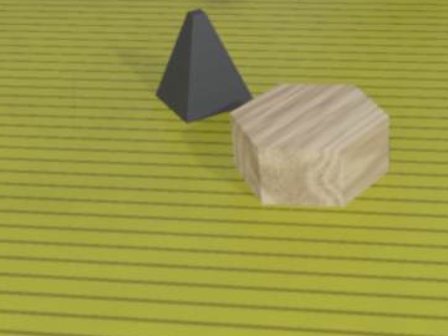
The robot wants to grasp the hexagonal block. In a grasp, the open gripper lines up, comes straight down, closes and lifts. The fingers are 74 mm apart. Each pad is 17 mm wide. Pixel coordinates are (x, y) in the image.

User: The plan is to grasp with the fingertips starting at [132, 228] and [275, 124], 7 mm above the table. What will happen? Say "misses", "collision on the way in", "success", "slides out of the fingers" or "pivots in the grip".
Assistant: collision on the way in
